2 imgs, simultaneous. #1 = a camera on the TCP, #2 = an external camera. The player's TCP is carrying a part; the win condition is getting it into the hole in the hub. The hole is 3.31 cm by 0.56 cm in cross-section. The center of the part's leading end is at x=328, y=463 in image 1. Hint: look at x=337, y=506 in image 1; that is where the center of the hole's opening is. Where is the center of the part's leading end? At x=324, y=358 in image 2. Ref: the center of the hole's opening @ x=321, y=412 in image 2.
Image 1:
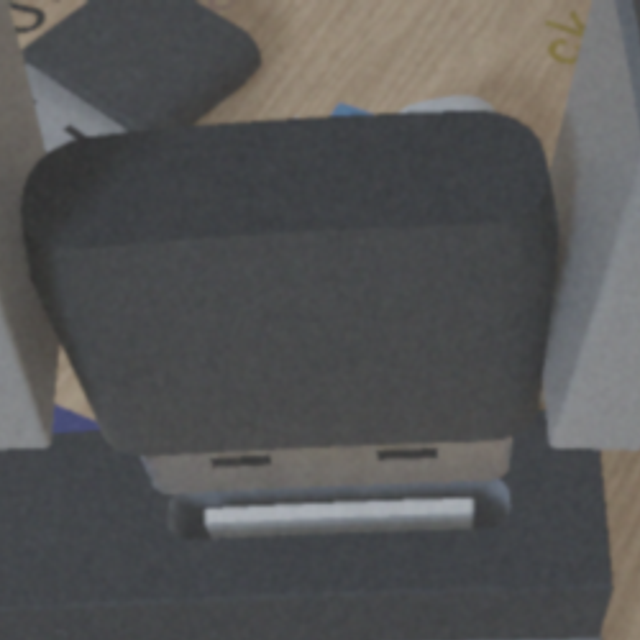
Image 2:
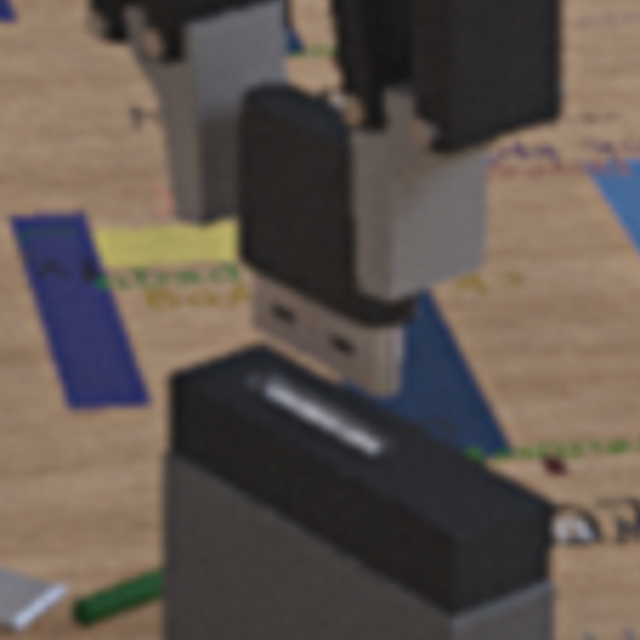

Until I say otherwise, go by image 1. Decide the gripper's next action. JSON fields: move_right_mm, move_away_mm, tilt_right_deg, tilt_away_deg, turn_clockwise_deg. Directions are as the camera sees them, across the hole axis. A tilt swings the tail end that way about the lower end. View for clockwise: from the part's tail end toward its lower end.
{"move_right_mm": 0.1, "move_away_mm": 0.2, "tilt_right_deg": 0, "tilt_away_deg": 0, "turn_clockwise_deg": 0}
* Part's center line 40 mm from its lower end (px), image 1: x=279, y=174
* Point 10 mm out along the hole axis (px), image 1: x=329, y=457
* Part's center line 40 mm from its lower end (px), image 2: x=327, y=119
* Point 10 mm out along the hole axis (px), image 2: x=322, y=354
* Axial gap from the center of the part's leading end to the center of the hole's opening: 9.3 mm
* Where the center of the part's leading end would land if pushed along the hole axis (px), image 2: x=323, y=412
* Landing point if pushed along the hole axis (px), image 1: x=336, y=508
